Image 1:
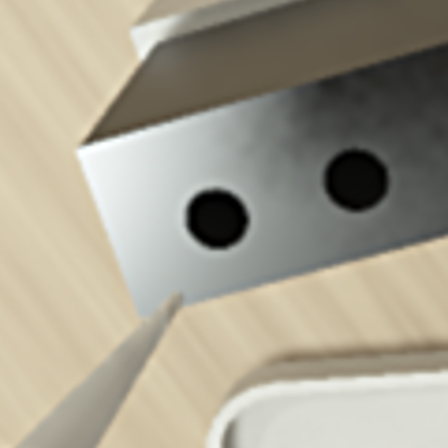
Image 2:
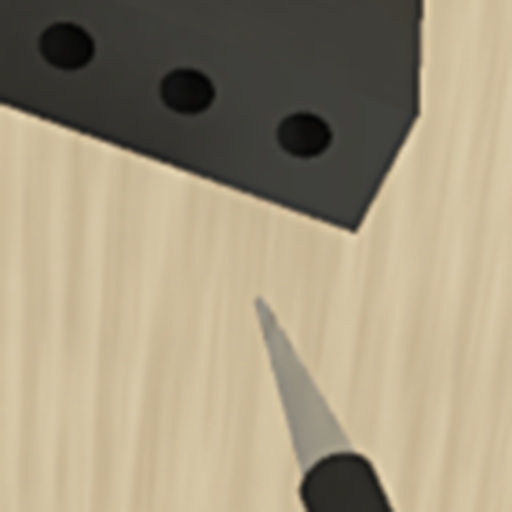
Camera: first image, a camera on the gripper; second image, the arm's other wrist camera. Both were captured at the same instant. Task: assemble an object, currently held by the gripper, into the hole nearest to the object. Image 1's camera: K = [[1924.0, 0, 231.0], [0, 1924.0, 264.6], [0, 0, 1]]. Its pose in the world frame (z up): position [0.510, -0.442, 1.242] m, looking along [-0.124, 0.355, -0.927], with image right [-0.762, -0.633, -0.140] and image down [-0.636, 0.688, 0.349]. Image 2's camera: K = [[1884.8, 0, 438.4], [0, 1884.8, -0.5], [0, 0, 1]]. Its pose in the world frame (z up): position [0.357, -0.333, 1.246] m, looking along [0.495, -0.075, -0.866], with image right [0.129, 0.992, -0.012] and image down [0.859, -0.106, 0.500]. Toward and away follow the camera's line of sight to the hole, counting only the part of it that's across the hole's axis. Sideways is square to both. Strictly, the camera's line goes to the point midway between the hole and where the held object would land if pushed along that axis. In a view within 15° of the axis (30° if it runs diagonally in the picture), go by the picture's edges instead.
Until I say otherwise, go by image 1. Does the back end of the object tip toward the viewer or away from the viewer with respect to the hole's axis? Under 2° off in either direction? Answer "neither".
Away

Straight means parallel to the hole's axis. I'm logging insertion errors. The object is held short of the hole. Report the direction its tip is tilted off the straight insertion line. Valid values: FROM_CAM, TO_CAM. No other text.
TO_CAM

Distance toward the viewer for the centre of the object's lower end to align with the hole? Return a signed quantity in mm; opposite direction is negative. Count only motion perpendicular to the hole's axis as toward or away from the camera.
-3.3

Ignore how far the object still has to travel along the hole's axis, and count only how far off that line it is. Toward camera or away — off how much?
3.3 mm toward the camera.

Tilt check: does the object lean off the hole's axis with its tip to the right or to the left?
Right

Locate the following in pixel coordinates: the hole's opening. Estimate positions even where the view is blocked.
(216, 219)

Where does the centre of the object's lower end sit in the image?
(178, 296)

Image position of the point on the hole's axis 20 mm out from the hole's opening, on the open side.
(187, 284)

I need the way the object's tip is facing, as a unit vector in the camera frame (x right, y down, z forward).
[0.40, -0.52, 0.75]

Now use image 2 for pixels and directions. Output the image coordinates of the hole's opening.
(304, 135)

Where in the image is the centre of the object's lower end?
(259, 300)

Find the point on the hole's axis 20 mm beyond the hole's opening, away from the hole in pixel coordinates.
(291, 230)

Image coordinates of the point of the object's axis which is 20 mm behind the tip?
(309, 417)

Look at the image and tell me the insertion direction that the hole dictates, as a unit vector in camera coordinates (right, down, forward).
[0.01, -0.50, 0.87]

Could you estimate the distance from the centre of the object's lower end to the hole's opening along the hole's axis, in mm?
31.2

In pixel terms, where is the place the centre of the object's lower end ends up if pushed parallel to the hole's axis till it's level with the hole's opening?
(282, 145)

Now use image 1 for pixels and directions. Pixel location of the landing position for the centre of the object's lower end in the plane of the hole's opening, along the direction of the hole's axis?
(225, 192)

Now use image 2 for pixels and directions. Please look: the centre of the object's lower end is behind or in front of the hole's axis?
Behind

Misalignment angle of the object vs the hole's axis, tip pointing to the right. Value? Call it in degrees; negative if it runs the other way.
-20.5

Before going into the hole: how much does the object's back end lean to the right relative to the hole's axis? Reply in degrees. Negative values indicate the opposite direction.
+20.5
